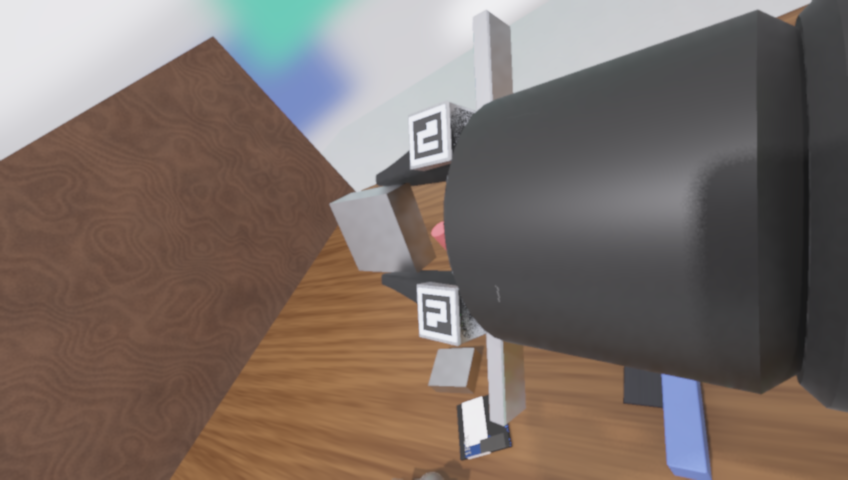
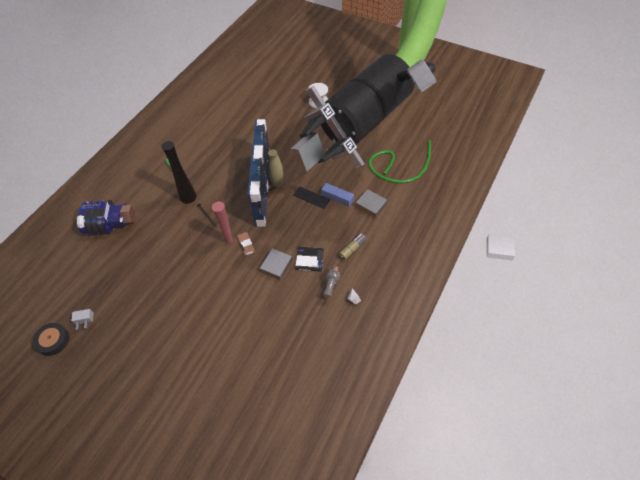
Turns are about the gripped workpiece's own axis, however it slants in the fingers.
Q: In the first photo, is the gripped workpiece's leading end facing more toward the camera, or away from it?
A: Away

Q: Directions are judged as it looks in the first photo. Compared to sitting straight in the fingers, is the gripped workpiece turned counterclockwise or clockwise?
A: Counterclockwise
